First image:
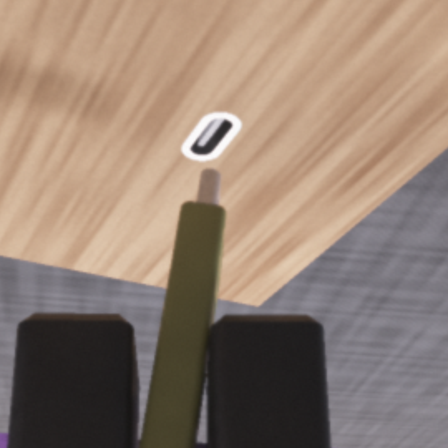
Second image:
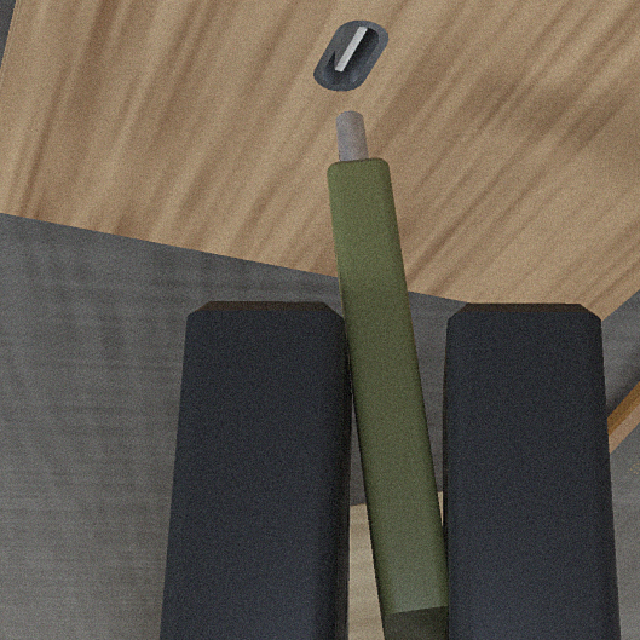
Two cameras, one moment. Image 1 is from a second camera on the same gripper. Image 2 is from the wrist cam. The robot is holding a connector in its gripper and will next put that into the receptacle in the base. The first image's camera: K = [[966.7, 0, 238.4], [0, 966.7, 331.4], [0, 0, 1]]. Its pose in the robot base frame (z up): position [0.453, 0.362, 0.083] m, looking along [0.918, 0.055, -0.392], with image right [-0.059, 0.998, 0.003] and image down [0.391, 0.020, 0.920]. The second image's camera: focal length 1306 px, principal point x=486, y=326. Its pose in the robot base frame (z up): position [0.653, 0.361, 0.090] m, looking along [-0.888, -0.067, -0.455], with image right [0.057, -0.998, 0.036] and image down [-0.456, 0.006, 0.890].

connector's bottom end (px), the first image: x=210, y=186
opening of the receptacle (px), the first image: x=210, y=137
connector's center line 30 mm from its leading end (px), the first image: x=174, y=414
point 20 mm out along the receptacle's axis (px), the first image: x=209, y=279
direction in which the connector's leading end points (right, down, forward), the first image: [0.12, -0.89, 0.44]
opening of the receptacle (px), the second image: x=350, y=56
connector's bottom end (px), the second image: x=350, y=135
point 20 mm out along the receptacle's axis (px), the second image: x=347, y=242
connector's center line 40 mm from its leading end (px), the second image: x=408, y=565
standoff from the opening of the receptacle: 8.0 mm
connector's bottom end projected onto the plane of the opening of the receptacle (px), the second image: x=351, y=64
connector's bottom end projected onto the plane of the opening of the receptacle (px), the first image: x=210, y=131
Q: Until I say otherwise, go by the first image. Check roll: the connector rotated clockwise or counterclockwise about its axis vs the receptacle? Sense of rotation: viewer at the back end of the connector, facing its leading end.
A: counterclockwise
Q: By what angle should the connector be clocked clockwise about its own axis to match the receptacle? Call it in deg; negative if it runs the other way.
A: +22
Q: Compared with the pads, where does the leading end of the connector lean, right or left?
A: right
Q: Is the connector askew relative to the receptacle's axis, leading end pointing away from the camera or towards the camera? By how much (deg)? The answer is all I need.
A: away, 3°
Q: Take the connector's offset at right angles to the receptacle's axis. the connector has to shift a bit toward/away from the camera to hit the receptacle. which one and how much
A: away, 1.1 mm
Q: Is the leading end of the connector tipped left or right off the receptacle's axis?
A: right
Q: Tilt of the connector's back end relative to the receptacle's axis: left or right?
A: left
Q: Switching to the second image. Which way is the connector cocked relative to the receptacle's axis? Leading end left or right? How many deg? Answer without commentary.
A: left, 7°
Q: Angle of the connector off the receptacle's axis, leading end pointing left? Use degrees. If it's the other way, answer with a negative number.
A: +7
